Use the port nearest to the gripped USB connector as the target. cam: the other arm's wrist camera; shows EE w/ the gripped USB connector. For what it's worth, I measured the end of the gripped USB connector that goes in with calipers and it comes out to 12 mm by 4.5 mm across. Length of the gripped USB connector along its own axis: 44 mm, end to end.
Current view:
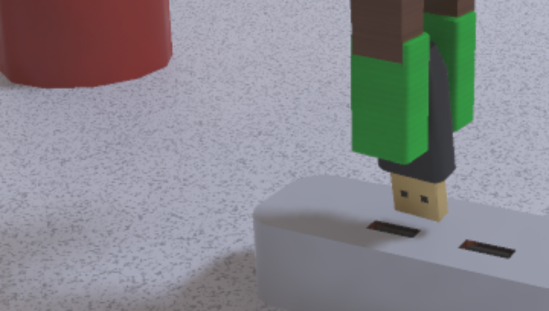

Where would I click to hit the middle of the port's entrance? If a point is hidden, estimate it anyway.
(393, 229)
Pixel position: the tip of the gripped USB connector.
(421, 211)
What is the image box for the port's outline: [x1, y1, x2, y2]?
[365, 220, 421, 238]
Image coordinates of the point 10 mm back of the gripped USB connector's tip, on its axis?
(417, 175)
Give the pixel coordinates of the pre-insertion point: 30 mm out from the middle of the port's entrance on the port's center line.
(391, 107)
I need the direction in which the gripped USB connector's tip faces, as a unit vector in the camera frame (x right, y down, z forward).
[0.09, 0.88, 0.46]
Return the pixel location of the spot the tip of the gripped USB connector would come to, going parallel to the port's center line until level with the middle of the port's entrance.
(421, 227)
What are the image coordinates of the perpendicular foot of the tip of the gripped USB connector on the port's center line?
(393, 212)
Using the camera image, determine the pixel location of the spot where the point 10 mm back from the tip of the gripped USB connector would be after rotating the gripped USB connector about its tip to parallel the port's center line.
(421, 171)
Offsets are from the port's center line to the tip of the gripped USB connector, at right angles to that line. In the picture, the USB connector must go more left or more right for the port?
More left
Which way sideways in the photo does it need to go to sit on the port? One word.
left
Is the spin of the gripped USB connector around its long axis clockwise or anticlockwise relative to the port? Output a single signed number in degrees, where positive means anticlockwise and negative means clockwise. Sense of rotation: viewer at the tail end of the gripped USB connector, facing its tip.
-5
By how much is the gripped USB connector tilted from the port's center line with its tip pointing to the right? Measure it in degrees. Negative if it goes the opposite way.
5
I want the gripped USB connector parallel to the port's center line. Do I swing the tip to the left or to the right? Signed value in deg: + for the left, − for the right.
5
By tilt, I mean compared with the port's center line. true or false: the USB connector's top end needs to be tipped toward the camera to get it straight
false
